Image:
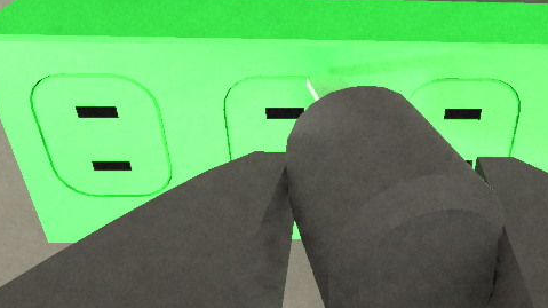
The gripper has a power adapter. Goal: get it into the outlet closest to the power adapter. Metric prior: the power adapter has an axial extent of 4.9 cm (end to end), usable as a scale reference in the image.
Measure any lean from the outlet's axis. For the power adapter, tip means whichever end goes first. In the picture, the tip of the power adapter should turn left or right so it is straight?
right
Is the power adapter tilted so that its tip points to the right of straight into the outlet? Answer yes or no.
no
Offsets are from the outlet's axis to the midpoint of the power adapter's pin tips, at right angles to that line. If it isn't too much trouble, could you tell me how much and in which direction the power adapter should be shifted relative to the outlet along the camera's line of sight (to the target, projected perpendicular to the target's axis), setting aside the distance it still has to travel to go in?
10 mm away from the camera
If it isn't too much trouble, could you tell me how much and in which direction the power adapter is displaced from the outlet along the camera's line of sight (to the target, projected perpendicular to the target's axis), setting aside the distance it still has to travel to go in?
10 mm toward the camera
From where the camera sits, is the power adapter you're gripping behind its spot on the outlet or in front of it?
In front
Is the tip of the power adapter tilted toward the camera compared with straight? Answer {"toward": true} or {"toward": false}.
{"toward": false}
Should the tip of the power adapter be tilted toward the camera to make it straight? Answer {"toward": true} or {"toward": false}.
{"toward": true}
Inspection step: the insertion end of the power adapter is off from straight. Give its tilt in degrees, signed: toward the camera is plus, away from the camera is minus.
-8°
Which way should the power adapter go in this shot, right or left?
It should go left.
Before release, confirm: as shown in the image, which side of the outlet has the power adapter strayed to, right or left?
Right
